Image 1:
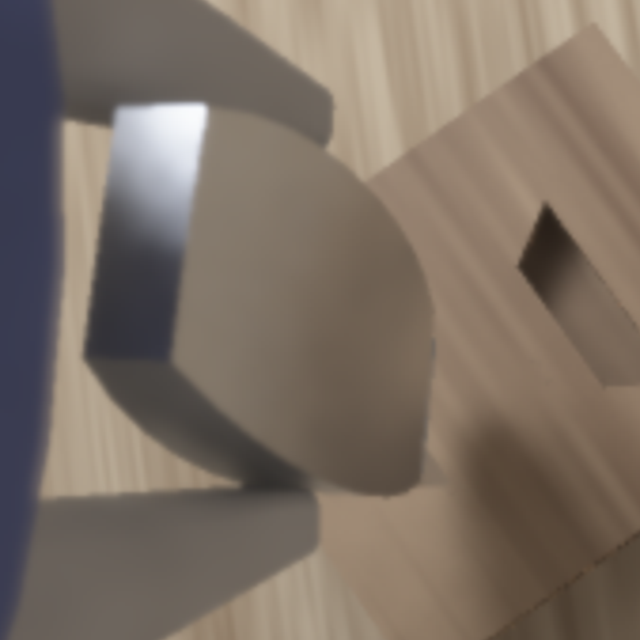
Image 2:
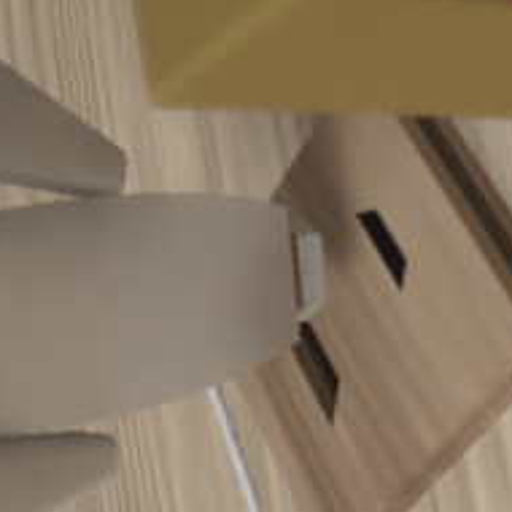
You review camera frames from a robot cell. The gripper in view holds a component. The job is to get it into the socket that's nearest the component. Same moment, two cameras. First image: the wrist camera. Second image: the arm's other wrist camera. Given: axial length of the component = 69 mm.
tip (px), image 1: (413, 406)
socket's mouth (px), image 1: (399, 440)
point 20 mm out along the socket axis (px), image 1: (362, 424)
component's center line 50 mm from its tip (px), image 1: (242, 296)
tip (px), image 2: (315, 268)
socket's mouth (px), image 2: (384, 243)
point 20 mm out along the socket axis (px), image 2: (268, 249)
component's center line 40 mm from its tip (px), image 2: (68, 309)
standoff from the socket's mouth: 10.1 mm
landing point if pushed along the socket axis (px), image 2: (371, 264)
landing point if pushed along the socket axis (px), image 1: (429, 416)
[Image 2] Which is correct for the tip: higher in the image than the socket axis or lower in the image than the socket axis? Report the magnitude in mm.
lower, 2.9 mm
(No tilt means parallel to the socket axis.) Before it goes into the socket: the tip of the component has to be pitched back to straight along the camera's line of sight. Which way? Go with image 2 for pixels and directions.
Toward the lens
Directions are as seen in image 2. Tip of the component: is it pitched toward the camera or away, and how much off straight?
Away, 5.5°
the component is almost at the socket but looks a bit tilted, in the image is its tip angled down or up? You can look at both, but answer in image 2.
its tip is angled up.
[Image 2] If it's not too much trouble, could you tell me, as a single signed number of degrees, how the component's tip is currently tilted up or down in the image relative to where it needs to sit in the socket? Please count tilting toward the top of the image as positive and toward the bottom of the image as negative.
+3.8°
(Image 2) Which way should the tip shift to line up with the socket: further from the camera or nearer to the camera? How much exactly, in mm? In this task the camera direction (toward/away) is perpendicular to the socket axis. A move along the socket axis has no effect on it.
nearer, 3.2 mm
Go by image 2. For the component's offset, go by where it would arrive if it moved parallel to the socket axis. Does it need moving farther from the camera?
No.
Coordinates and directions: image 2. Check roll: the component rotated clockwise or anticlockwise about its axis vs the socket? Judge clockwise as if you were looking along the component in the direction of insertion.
clockwise
